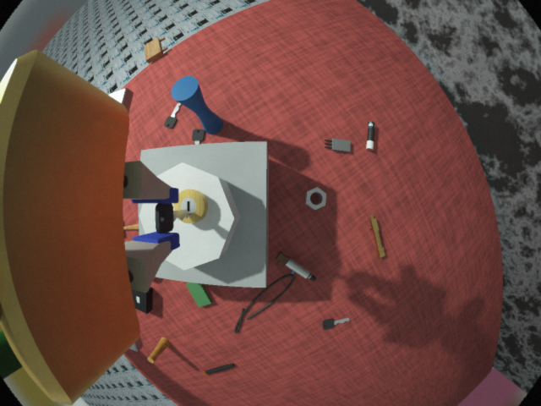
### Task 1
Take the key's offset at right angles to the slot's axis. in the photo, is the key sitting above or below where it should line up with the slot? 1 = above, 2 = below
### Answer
2
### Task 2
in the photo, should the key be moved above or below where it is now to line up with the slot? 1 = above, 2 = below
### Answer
1
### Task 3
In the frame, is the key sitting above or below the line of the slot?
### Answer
Below
